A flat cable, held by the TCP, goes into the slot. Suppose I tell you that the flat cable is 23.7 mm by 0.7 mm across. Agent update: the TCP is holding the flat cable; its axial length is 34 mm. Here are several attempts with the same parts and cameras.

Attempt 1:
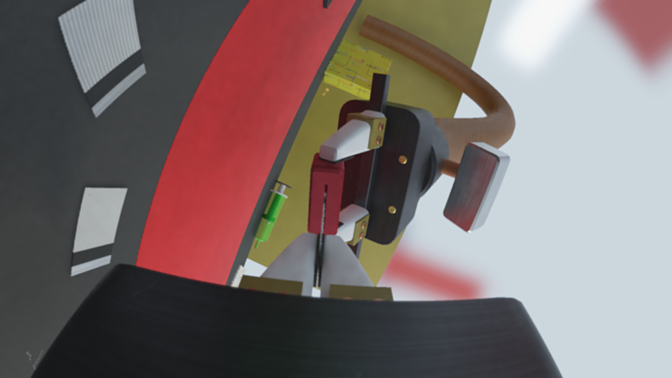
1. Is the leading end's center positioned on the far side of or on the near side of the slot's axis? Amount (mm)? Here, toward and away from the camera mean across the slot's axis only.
0.0 mm

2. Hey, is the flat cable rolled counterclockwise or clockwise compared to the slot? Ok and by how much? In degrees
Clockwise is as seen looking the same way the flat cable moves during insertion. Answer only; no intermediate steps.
0°

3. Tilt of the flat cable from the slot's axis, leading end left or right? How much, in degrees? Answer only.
0°

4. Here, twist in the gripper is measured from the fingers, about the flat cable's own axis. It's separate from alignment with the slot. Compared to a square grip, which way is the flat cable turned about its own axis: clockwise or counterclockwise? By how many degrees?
0°

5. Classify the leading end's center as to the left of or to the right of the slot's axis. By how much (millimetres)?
0.0 mm

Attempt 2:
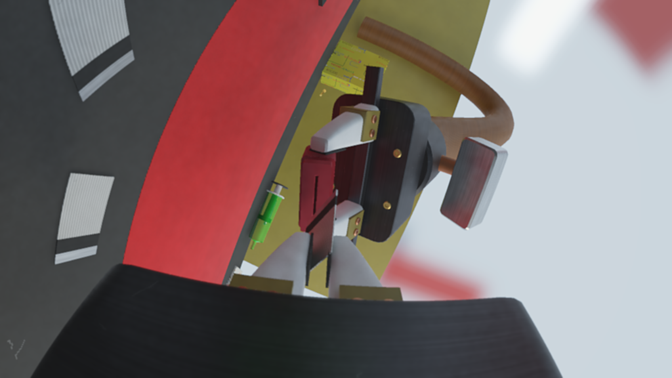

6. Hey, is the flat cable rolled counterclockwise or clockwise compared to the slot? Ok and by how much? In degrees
30° clockwise

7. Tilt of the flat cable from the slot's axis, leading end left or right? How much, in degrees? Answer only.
1° right

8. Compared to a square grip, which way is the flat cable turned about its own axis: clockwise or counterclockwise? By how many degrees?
30° clockwise

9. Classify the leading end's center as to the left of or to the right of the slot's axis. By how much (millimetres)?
3.5 mm right

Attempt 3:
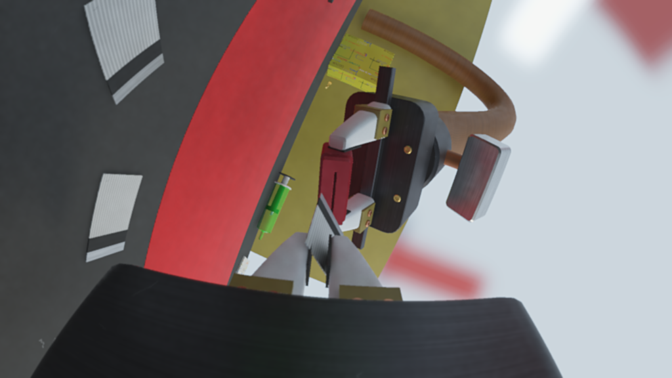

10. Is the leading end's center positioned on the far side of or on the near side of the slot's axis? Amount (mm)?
2.2 mm to the far side

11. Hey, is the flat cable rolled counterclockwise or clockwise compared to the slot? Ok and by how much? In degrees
30° counterclockwise

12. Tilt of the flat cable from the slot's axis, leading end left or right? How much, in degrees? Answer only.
5° right

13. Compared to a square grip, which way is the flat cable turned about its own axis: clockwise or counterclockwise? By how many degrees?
30° counterclockwise

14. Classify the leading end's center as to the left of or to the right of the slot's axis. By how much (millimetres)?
0.1 mm left

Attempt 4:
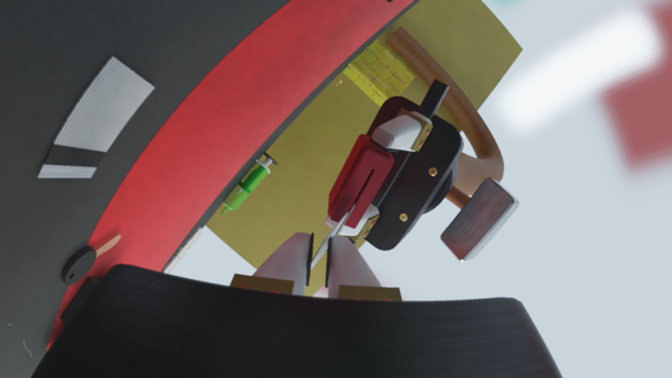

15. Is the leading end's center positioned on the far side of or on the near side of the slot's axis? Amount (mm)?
14.2 mm to the far side

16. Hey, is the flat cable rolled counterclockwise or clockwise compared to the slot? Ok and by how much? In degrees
1° clockwise

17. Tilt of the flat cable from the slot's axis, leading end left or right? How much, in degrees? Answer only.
19° right

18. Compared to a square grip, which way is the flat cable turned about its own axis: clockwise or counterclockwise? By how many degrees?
21° clockwise

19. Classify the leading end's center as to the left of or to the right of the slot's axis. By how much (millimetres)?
8.8 mm left

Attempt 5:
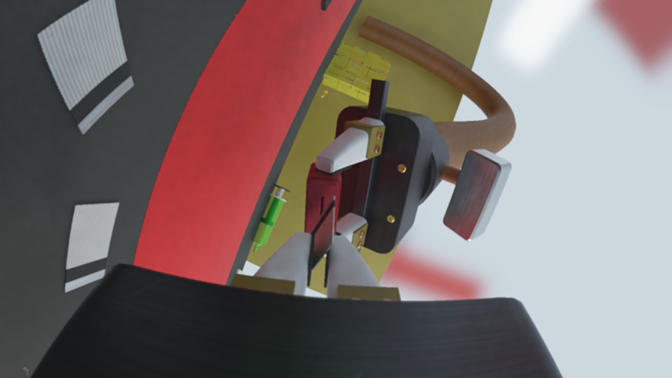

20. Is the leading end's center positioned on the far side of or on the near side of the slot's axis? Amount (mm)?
3.6 mm to the near side

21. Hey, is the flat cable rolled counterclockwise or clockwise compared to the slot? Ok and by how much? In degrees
26° clockwise

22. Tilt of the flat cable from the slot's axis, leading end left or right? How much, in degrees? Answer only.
0°

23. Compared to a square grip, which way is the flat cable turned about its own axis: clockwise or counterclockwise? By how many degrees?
26° clockwise

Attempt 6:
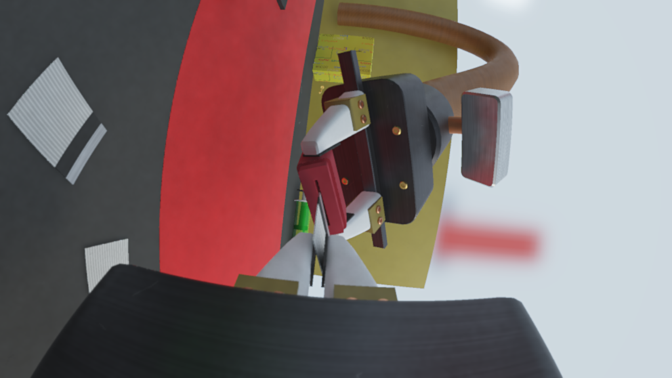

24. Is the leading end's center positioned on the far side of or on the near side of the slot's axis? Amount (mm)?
4.1 mm to the far side

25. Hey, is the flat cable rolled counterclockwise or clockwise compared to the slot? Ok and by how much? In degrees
3° clockwise

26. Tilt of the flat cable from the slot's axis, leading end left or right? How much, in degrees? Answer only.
0°

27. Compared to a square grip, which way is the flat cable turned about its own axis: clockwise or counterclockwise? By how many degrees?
15° counterclockwise

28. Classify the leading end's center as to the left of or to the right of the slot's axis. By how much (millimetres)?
1.4 mm right

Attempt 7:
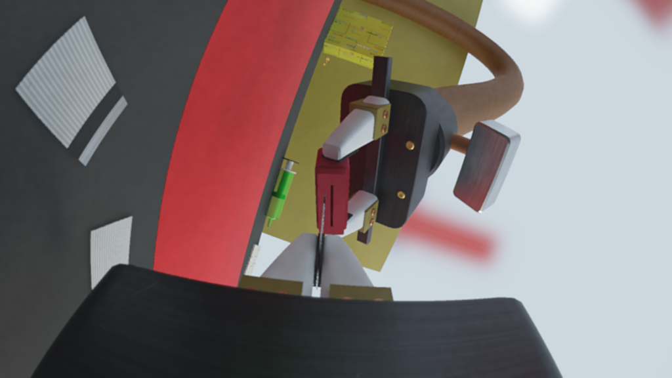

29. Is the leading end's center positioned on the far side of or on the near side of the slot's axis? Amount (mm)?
0.3 mm to the far side

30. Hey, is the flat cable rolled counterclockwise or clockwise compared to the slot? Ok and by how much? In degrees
4° clockwise

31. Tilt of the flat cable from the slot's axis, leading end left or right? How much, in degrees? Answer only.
1° right

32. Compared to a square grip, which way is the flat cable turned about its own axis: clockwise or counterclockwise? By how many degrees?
0°

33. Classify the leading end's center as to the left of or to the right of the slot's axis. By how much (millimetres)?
3.6 mm left

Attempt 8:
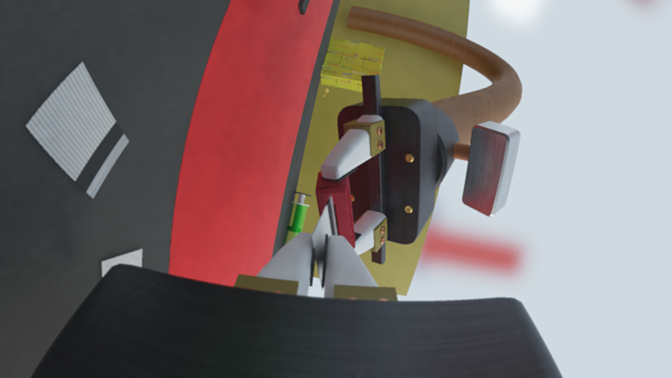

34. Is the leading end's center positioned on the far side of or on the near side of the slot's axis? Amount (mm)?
6.2 mm to the near side

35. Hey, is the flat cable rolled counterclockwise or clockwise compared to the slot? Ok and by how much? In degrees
1° counterclockwise

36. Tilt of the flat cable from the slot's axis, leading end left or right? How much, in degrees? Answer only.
9° right

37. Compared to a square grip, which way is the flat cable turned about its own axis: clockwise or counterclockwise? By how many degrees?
13° counterclockwise

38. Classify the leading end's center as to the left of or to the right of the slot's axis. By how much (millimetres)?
1.0 mm left
